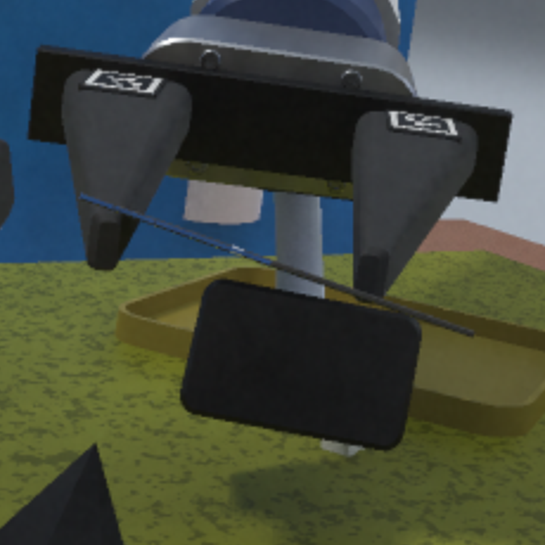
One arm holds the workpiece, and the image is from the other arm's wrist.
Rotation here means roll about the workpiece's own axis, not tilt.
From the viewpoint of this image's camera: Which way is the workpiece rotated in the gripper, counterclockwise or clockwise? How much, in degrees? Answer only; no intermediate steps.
12° clockwise
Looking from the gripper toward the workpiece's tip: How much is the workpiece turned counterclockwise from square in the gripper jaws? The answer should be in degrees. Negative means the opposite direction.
+12
